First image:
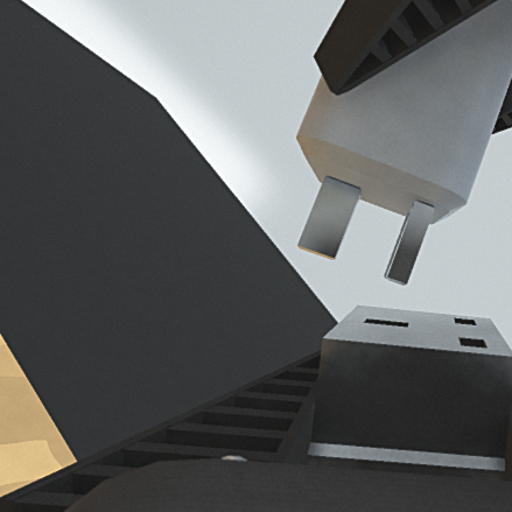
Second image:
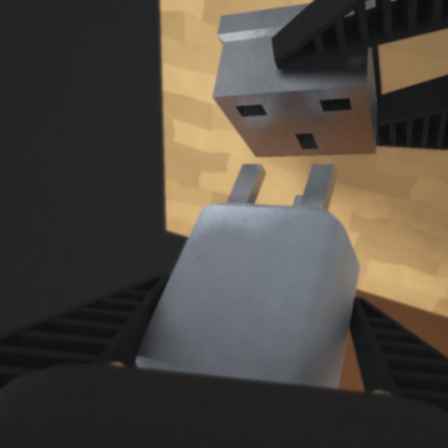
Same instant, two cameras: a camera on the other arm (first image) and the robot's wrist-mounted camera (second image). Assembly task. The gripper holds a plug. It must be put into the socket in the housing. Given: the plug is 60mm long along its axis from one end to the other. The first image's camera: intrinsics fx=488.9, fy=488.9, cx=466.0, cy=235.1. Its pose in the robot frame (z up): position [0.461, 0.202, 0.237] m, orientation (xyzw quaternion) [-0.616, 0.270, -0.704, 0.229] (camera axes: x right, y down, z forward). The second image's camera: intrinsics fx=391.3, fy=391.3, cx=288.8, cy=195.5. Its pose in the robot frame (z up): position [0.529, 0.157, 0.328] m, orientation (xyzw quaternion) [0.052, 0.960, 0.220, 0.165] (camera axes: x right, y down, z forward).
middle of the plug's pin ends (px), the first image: (350, 266)
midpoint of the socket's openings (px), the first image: (423, 326)
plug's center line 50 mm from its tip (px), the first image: (430, 58)
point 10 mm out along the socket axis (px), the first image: (428, 278)
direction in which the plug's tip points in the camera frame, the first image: [-0.33, 0.93, -0.13]
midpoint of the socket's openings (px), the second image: (301, 127)
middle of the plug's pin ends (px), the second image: (298, 187)
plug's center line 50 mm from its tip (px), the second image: (245, 355)
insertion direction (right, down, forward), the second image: [0.10, -0.93, 0.36]
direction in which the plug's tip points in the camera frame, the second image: [0.26, -0.81, 0.52]
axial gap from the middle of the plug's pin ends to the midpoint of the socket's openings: 10 mm
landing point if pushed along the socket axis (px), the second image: (301, 156)
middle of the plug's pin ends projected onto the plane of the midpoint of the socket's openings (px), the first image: (345, 315)
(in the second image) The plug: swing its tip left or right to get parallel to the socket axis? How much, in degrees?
left, 10°
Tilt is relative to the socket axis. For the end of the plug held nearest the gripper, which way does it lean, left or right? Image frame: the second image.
left
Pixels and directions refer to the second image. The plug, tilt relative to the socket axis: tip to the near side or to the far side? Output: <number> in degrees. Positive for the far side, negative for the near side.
11
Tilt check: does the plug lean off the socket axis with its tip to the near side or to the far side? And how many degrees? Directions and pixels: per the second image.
far side, 11°
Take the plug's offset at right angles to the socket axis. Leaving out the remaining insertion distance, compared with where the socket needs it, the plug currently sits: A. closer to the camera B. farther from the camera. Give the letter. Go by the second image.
B
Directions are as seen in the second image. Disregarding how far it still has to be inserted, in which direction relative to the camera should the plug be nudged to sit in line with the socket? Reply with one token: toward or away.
toward
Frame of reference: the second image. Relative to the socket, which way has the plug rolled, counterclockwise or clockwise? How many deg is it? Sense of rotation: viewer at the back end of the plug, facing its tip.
counterclockwise, 6°
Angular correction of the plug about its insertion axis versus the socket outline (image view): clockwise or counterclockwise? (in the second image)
clockwise
